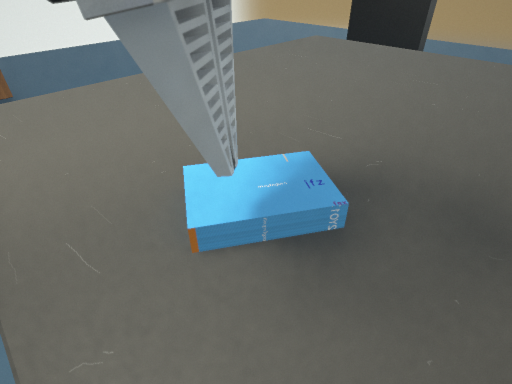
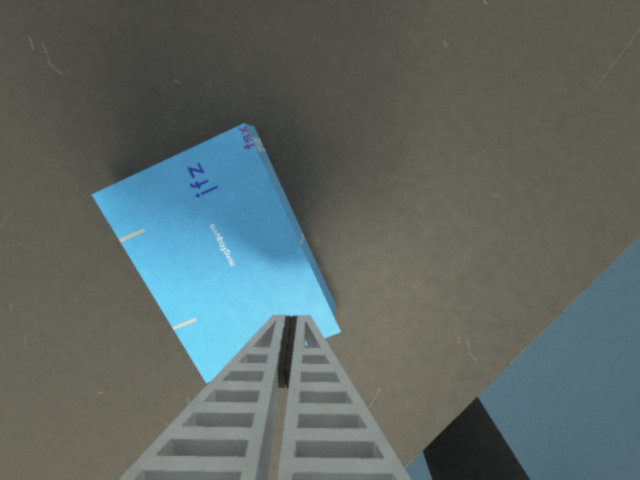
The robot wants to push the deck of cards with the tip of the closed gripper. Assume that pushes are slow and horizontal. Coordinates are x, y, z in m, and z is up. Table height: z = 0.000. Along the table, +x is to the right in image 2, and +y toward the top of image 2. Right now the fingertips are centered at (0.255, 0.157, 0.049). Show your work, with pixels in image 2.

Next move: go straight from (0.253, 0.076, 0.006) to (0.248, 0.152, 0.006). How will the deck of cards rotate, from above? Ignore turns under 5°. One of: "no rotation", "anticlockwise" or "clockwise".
Center of mass: (229, 259)
Path: (298, 418) to (284, 290)
Looking along the push, its line passes 0.024 m right of the center of mass.
Pushing on the right turns it counterclockwise.
Answer: anticlockwise
